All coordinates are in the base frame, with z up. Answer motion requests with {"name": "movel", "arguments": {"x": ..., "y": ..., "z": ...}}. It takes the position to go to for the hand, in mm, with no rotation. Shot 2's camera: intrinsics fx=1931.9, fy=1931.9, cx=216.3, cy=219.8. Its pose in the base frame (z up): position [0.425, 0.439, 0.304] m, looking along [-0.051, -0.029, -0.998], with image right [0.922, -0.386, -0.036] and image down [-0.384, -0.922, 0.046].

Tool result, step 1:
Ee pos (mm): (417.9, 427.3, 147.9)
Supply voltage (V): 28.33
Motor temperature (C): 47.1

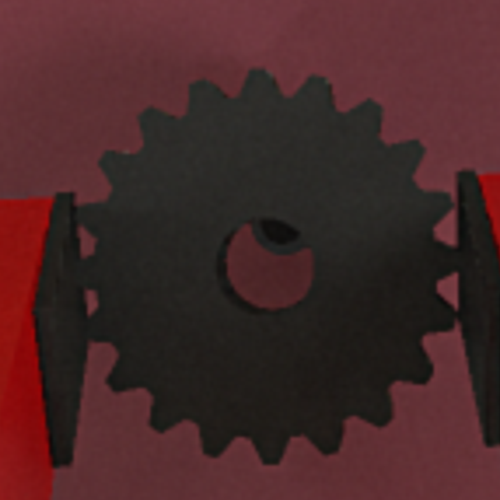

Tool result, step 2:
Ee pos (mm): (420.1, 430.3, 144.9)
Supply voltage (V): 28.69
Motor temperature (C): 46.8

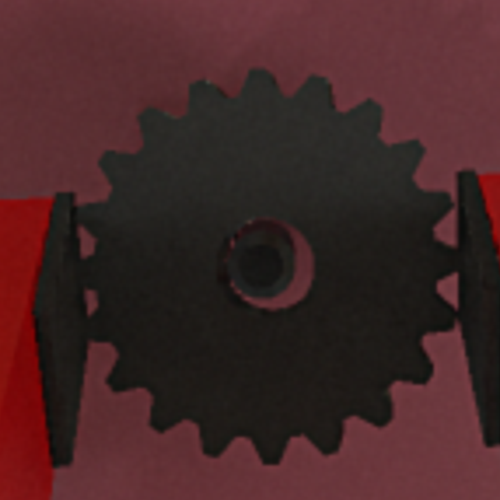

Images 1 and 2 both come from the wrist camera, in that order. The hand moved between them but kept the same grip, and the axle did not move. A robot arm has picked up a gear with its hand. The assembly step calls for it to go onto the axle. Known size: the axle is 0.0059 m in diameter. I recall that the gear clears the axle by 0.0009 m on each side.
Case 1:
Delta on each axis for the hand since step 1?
(2.2, 3.0, -3.0)
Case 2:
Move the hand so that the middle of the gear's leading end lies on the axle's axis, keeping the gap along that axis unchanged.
{"name": "movel", "arguments": {"x": 419.0, "y": 430.2, "z": 144.9}}
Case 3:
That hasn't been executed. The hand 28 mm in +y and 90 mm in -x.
{"name": "movel", "arguments": {"x": 330.1, "y": 458.3, "z": 144.9}}
